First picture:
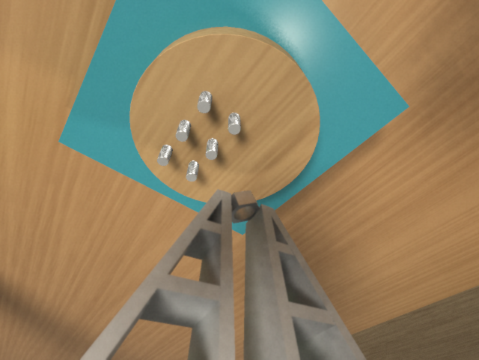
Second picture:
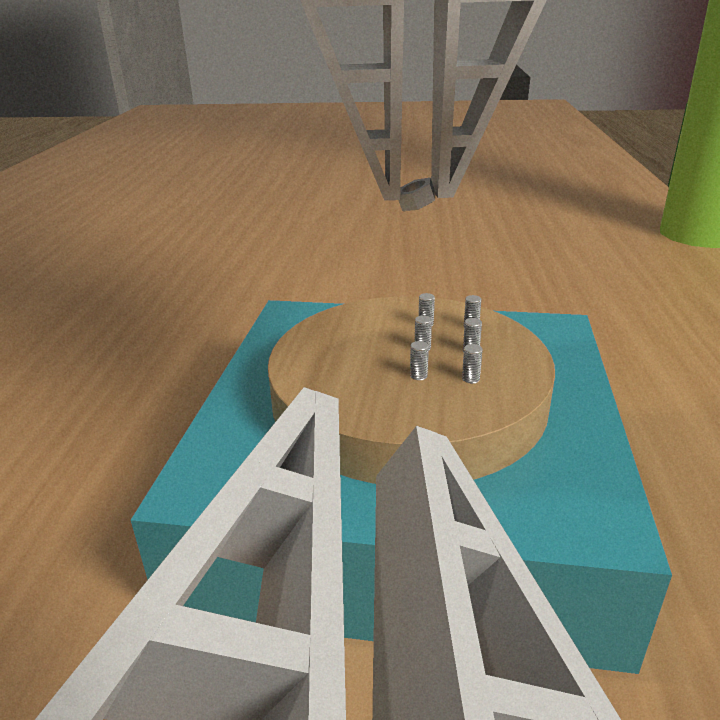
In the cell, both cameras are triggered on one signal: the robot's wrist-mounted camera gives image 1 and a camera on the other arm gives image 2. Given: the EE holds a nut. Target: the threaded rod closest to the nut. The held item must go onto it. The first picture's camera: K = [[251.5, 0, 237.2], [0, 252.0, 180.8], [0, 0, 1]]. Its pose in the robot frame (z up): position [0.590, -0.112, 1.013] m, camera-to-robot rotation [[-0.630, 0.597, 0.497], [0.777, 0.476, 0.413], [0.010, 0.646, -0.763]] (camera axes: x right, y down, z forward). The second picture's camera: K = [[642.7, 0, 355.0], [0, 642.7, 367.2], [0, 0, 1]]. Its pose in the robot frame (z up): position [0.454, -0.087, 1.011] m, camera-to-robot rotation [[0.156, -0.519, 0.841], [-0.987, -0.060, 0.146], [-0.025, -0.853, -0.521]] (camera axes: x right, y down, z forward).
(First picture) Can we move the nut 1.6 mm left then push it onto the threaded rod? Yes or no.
No. Swing the nut's rear end 17.9° left and 10.1° toward the camera, pivoting on its leading end. Then make that move, and slide it straight on.
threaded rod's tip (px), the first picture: (234, 129)
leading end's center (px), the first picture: (239, 200)
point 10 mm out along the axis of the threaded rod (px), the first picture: (234, 140)
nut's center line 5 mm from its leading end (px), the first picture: (244, 213)
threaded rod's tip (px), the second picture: (419, 345)
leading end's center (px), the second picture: (419, 203)
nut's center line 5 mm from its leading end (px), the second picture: (413, 186)
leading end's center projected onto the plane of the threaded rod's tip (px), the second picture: (415, 346)
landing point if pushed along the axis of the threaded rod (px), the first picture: (237, 129)
